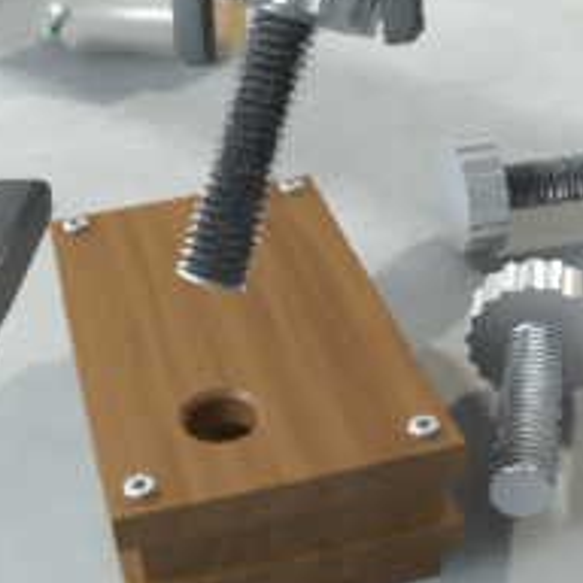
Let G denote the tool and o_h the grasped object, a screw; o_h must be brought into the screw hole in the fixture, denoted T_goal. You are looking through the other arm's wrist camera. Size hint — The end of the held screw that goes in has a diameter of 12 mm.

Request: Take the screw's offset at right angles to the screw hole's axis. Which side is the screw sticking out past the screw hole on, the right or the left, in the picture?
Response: right
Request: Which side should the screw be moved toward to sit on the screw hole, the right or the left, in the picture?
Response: left
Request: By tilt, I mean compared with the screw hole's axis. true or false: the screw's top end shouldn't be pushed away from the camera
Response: true
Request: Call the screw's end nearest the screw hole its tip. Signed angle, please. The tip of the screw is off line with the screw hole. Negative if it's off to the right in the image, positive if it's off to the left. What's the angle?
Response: 22°
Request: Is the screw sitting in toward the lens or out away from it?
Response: out
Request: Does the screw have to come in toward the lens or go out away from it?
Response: in
